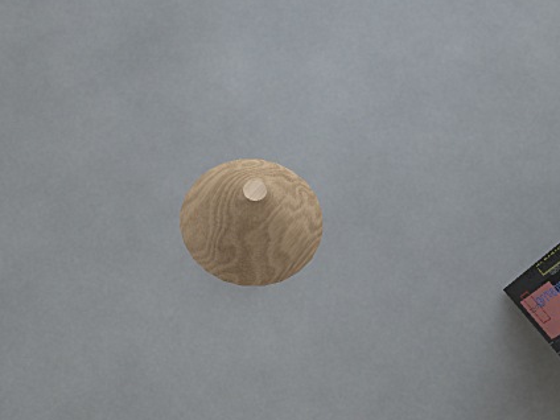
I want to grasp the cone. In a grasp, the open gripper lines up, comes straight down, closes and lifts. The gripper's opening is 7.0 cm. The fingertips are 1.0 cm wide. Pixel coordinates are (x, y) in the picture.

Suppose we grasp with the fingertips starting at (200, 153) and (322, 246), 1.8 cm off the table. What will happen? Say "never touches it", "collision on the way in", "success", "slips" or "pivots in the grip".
slips
